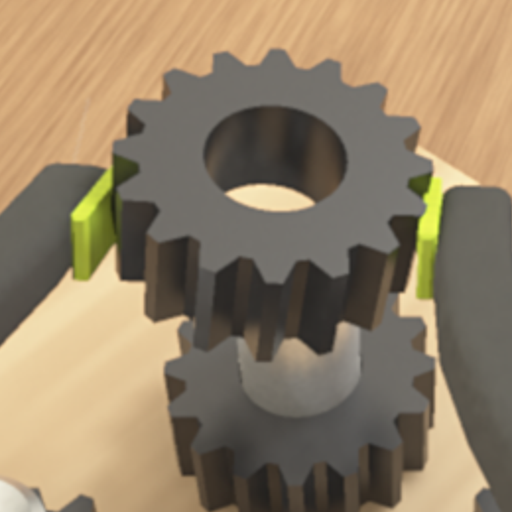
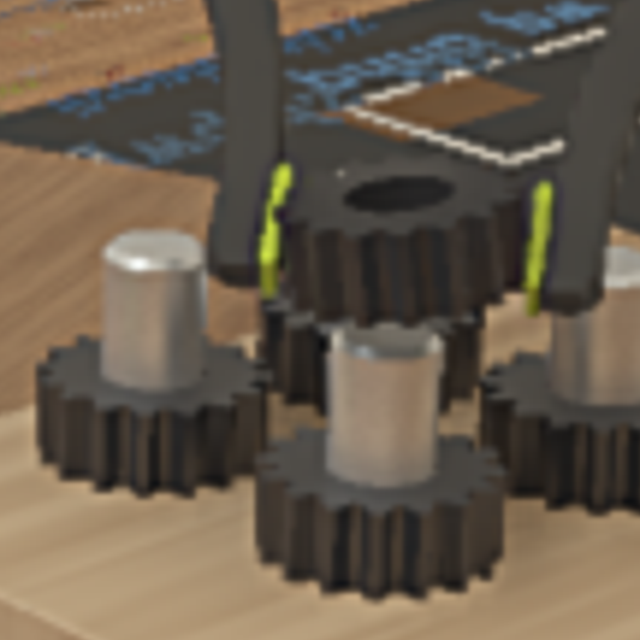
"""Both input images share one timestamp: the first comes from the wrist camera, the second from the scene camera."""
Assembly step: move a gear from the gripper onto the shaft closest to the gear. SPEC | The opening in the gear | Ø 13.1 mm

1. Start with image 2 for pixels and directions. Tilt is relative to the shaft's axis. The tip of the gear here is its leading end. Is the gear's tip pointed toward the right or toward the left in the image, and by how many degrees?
Toward the right, 8°

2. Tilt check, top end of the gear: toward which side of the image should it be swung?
Right

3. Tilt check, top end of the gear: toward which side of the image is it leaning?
Left

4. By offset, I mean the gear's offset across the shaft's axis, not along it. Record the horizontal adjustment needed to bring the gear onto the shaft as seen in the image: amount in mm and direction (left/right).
2.3 mm left

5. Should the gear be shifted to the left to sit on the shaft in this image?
Yes

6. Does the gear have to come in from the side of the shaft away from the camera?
Yes
